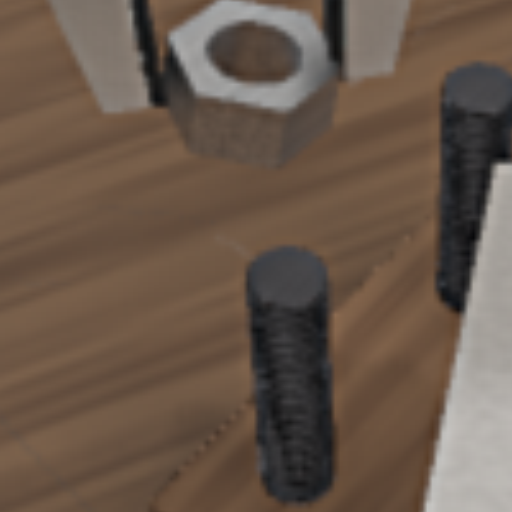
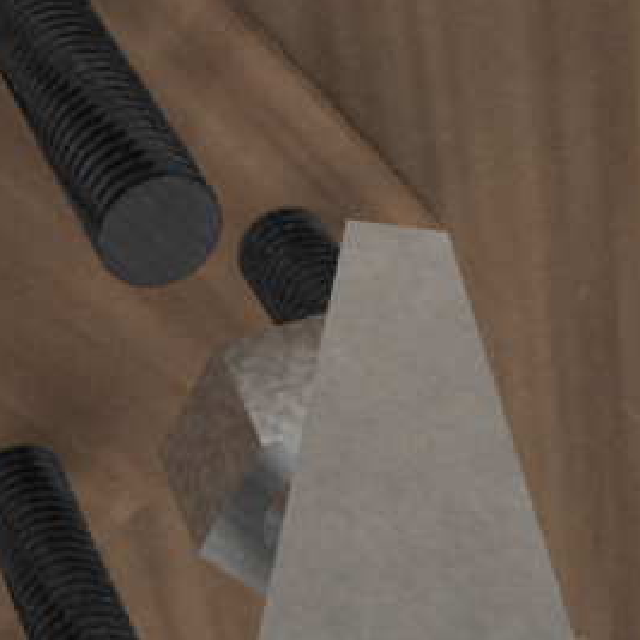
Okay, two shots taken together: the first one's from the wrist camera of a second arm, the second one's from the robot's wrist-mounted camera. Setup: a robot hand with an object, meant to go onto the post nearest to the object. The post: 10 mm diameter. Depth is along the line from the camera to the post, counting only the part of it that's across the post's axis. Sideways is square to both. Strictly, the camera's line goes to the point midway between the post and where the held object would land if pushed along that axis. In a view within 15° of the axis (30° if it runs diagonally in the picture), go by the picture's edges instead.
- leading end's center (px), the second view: (296, 405)
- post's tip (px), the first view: (286, 274)
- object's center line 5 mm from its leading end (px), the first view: (250, 78)
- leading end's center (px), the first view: (245, 113)
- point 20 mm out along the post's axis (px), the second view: (256, 394)
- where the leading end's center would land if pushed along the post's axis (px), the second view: (165, 193)
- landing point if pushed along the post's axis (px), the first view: (256, 278)
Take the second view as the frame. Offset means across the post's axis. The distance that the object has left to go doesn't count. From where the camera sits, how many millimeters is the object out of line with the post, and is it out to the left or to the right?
2 mm, to the right
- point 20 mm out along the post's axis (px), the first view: (280, 150)
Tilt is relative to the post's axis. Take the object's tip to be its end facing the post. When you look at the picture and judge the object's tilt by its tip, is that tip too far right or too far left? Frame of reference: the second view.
The tip is too far right.
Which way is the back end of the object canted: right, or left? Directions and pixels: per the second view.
It's canted left.
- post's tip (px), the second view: (162, 234)
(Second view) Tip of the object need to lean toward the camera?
No
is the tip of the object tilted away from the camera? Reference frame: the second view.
no
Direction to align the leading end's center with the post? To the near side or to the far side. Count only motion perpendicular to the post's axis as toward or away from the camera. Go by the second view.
far side
